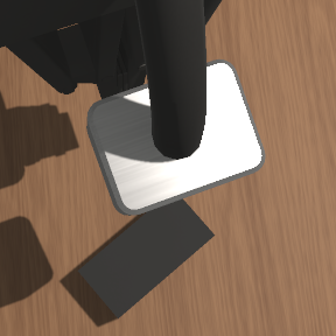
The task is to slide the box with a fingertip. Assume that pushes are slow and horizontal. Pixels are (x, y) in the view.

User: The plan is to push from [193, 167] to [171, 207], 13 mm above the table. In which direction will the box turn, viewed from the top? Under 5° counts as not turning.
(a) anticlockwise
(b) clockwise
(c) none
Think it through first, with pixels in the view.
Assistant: In the view, it goes mostly down.
The center of mass is at [145, 254].
The push's line passes through the center of mass.
Pushing down, through the center of mass, slides it with almost no turn.
Answer: c
